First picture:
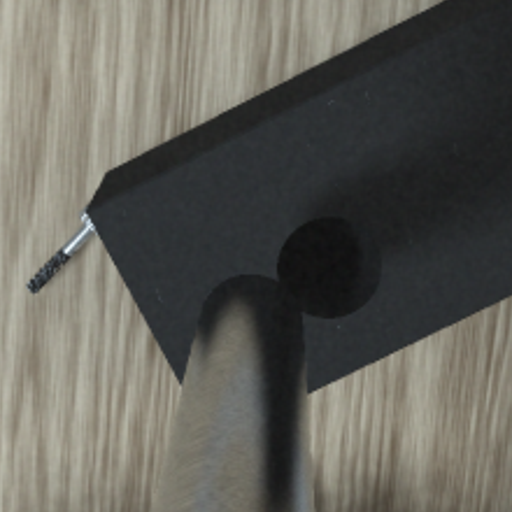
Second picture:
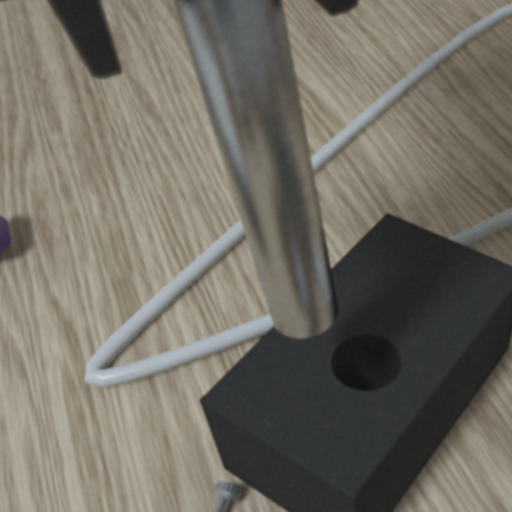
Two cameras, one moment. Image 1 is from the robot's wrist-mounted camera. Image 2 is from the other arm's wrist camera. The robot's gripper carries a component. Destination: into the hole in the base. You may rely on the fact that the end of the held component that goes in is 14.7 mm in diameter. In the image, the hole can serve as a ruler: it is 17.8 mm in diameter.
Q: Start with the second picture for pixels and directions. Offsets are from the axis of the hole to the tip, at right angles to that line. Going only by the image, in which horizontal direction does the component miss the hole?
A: Leftward
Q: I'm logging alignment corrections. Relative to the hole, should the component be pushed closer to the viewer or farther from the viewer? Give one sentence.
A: It should be pushed farther from the viewer.
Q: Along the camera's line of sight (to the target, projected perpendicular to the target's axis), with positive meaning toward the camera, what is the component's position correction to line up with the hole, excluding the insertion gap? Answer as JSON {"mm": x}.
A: {"mm": -5.8}
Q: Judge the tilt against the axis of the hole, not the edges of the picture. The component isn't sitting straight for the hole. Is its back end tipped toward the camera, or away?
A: Toward
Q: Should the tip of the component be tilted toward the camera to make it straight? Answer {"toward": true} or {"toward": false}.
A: {"toward": true}
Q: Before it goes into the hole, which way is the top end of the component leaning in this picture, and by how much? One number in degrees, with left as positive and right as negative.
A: 4°
